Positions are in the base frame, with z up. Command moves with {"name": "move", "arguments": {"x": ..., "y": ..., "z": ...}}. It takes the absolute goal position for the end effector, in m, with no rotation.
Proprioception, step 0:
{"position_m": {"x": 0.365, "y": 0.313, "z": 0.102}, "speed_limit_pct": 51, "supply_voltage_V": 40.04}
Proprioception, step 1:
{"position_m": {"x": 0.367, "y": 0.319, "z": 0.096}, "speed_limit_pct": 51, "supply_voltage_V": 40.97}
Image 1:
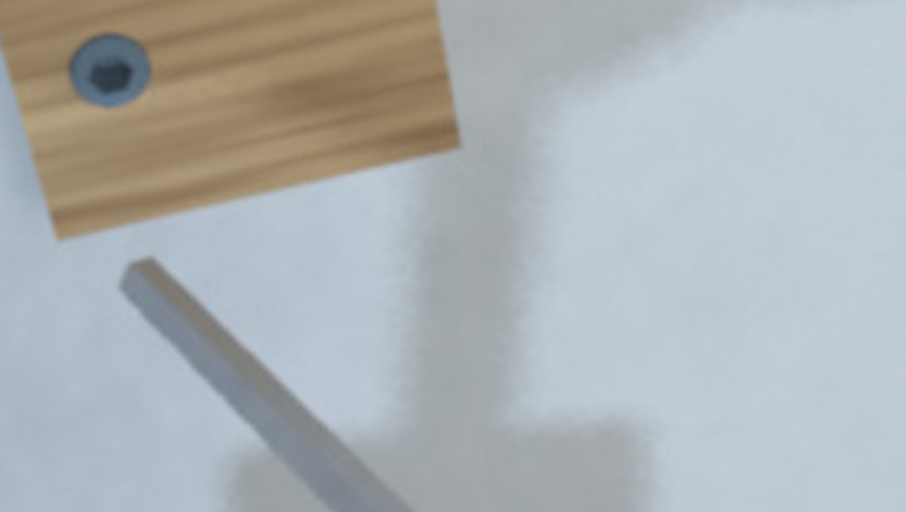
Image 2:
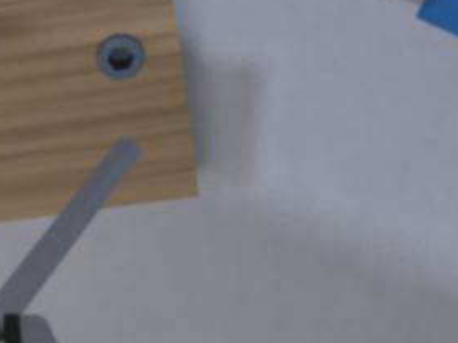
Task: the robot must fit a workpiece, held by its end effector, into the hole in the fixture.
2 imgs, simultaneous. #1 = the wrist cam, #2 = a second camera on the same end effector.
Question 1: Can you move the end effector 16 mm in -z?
{"name": "move", "arguments": {"x": 0.367, "y": 0.319, "z": 0.080}}
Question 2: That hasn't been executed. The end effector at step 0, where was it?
{"x": 0.365, "y": 0.313, "z": 0.102}
